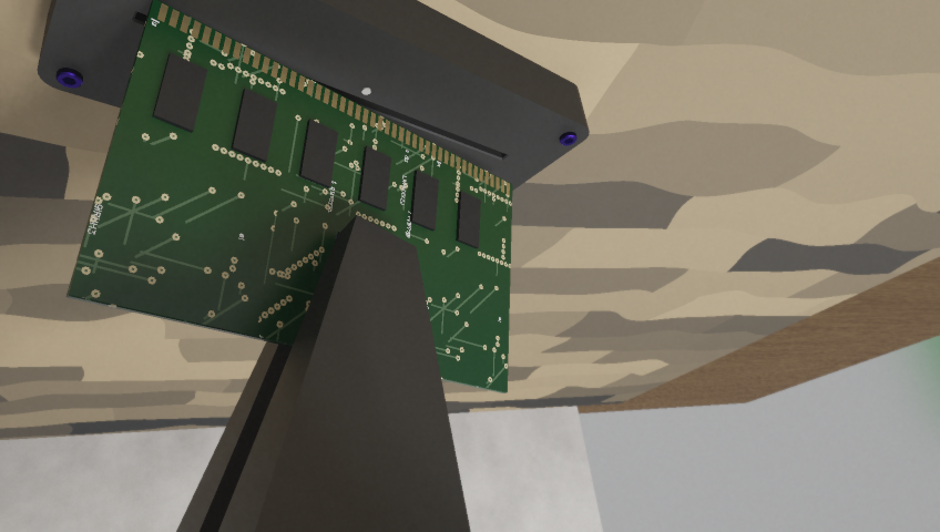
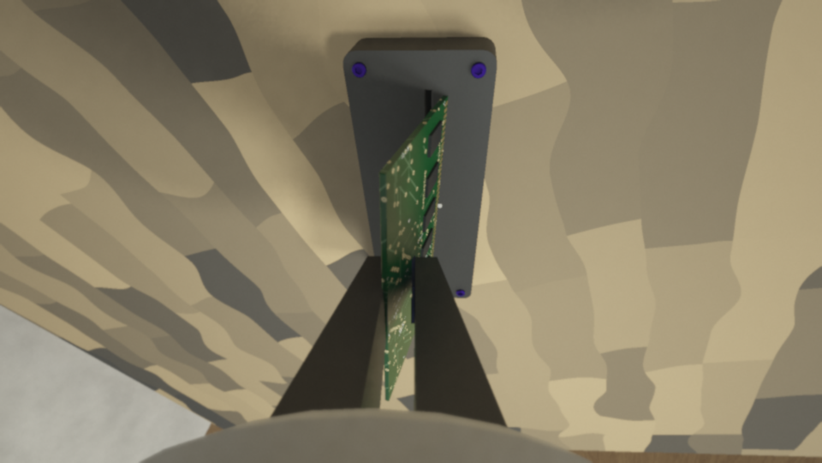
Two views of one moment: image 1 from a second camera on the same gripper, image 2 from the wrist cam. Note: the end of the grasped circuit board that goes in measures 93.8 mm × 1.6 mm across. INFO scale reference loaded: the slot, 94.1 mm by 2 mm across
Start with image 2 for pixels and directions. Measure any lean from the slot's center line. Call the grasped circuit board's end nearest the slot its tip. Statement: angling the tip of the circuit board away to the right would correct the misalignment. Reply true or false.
false

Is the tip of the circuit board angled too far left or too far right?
Too far right

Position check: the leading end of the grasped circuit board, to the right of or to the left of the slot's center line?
right

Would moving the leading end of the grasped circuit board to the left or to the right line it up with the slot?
left

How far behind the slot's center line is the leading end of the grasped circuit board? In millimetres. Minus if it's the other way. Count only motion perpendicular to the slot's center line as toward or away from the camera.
0.5

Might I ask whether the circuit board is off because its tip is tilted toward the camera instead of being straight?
No

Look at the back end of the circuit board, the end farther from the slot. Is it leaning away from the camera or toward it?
Toward it

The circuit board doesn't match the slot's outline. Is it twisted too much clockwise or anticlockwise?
clockwise

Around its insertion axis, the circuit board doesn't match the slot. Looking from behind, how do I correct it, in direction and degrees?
Counter-clockwise by 3°

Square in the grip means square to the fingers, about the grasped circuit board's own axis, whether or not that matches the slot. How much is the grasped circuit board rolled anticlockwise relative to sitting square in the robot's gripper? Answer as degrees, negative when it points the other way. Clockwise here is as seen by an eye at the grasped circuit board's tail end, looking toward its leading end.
-1
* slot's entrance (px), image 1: (356, 101)
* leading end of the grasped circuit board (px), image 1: (367, 110)
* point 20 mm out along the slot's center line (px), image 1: (362, 173)
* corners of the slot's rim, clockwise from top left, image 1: (148, 17), (501, 153), (497, 157), (145, 24)
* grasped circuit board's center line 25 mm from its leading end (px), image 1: (355, 210)
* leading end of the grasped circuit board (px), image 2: (435, 213)
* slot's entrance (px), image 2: (429, 204)
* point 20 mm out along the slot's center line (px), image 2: (423, 237)
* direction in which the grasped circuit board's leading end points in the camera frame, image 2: [0.31, -0.58, 0.76]
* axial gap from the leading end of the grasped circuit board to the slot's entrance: 4.5 mm
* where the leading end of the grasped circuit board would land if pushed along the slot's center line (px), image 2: (436, 206)
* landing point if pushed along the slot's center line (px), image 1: (366, 95)
